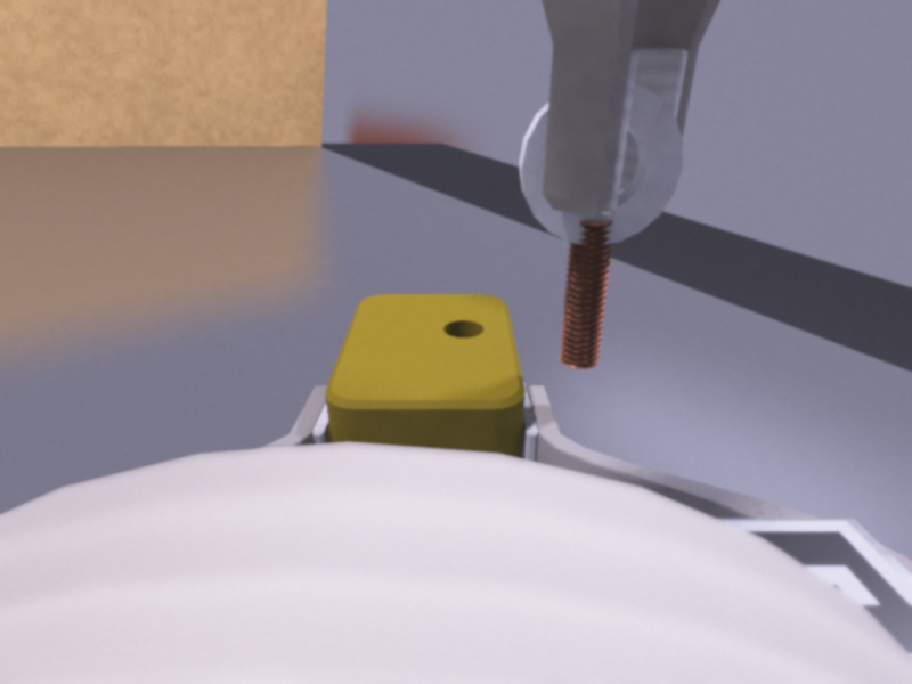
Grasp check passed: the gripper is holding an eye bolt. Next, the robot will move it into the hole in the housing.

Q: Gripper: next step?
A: Move the eye bolt 1.8 cm left and 0.9 cm away from the camera. Then slide it straight in.

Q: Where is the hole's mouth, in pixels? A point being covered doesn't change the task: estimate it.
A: [463, 329]

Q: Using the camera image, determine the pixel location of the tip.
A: [578, 360]

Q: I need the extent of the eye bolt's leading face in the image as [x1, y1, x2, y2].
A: [559, 351, 598, 370]

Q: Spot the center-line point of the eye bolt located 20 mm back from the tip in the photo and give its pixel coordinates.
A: [592, 231]

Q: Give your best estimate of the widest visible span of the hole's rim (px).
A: 40 px

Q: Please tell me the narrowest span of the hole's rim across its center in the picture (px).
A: 18 px

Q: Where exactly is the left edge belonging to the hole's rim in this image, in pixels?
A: [443, 327]

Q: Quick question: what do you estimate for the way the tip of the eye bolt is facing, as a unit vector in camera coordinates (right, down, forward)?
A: [0.01, 0.89, 0.46]

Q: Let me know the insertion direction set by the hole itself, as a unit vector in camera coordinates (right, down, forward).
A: [0.00, 0.89, 0.46]

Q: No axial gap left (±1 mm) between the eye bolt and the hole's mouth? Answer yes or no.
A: Yes

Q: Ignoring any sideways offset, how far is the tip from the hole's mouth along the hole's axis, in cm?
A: 0.0 cm

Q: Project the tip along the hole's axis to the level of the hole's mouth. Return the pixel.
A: [578, 361]
